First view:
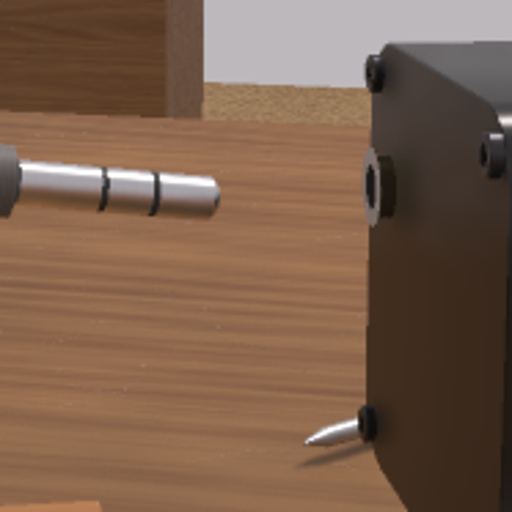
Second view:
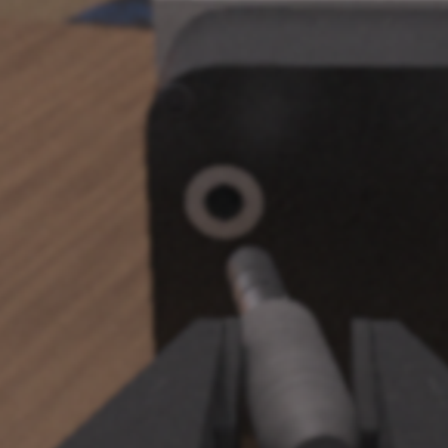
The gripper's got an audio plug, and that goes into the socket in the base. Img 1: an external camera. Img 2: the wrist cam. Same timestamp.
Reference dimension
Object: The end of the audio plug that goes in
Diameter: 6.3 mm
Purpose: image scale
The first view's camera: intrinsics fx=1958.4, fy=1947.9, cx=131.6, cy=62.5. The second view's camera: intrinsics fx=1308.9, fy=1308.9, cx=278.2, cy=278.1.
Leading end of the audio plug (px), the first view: [214, 199]
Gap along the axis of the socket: 23.9 mm
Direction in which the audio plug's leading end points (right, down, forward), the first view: [0.96, 0.10, 0.26]
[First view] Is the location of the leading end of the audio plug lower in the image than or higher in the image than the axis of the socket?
Lower
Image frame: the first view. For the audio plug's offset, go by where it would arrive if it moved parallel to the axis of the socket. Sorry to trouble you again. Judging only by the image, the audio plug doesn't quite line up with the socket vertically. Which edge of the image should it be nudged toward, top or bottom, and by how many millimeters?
Top, 1.3 mm
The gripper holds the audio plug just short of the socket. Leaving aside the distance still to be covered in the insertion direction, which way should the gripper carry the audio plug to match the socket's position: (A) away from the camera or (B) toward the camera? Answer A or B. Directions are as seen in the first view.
A
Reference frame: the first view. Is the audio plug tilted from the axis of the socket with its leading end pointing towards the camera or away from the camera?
Away
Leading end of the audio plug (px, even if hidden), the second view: [249, 268]
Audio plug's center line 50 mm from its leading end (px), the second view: [300, 406]
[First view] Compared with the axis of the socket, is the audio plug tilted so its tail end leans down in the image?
No
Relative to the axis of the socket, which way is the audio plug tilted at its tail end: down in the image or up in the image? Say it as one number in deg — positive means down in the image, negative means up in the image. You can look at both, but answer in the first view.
-6
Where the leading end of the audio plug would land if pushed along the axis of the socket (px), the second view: [255, 203]
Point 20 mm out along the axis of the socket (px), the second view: [216, 254]
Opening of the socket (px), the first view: [371, 186]
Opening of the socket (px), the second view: [224, 202]
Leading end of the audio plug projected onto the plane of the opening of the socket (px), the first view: [379, 195]
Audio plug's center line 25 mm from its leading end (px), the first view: [44, 184]
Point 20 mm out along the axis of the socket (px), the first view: [236, 189]
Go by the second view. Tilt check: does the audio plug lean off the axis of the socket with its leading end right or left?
Left
